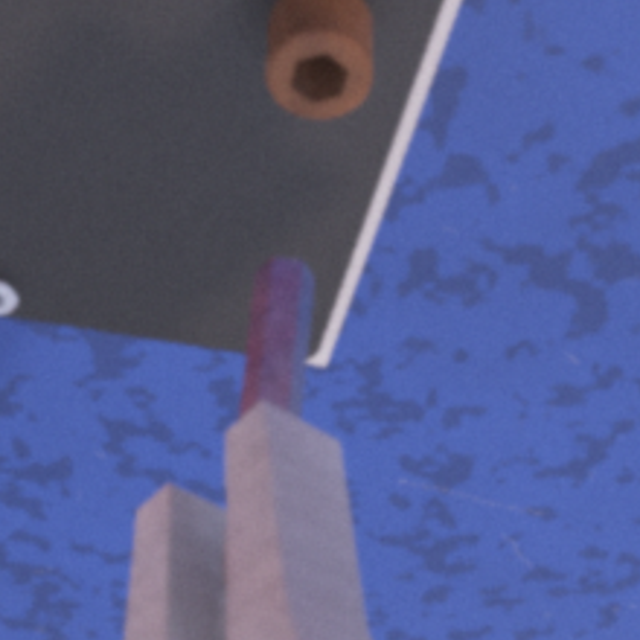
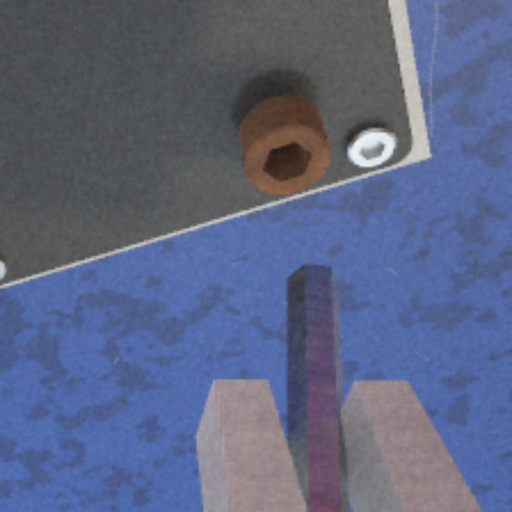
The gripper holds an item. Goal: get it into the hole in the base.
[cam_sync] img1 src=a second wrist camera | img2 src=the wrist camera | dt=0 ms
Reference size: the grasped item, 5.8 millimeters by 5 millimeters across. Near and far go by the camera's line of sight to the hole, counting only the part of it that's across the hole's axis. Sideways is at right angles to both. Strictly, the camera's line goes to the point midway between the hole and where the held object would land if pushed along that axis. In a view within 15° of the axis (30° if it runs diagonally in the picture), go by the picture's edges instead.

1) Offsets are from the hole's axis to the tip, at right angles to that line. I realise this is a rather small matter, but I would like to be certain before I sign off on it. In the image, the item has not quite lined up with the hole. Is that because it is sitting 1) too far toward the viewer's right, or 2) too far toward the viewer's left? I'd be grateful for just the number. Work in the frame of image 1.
2
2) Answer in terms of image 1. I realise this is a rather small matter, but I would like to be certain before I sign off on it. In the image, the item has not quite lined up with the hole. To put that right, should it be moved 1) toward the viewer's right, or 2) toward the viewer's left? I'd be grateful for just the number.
1
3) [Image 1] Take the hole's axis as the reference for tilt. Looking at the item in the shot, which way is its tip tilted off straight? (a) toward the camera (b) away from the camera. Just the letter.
a
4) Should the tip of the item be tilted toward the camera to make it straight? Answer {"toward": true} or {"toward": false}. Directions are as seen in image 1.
{"toward": false}
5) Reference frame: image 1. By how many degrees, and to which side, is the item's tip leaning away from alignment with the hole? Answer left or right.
3.5 degrees, right
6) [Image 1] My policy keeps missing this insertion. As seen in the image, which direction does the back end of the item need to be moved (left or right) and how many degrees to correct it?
Right, 3.5 degrees
